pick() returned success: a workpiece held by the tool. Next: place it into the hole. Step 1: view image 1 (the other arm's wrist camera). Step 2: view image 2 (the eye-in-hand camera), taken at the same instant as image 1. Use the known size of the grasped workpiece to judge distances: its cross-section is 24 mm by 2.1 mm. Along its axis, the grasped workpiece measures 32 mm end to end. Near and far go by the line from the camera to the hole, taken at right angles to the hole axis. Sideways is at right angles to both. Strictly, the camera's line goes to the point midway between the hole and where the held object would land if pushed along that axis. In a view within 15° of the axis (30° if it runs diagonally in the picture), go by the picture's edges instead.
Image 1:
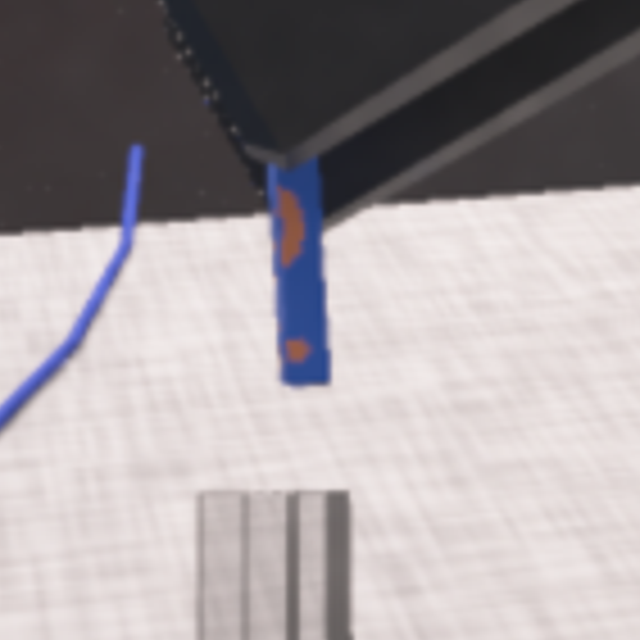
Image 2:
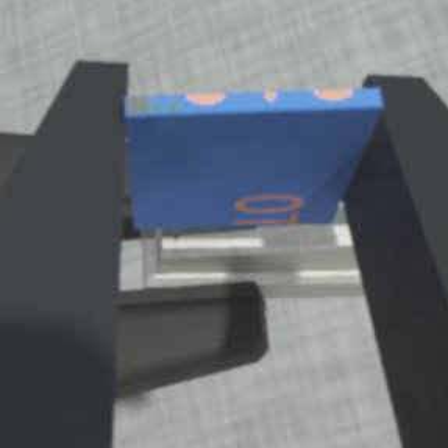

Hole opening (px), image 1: (268, 492)
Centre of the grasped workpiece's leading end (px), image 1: (303, 385)
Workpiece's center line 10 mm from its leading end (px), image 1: (292, 196)
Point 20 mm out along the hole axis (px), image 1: (266, 132)
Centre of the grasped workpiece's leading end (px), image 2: (231, 219)
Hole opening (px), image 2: (275, 217)
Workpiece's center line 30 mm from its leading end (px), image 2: (250, 110)
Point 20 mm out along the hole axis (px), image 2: (304, 163)
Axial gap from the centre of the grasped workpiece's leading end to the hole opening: 5.4 mm
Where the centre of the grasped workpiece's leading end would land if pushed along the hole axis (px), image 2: (226, 231)
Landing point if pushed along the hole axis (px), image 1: (304, 491)

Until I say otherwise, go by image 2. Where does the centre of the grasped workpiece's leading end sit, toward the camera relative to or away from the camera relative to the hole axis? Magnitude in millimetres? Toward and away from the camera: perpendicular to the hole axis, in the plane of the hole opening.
Toward, 4.7 mm

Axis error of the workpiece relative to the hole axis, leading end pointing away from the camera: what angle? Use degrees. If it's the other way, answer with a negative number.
-1.2

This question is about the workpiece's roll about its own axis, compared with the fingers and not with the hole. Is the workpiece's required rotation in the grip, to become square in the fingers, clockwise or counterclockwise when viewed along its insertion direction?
Clockwise

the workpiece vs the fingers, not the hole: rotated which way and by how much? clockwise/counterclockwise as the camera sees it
counterclockwise, 3.8°

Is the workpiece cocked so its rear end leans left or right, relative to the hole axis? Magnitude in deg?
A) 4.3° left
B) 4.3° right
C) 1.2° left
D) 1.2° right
A

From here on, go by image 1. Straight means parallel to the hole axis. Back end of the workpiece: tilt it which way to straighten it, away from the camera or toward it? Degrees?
Away from the camera, 3.2°

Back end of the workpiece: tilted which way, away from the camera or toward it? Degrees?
Toward the camera, 3.2°
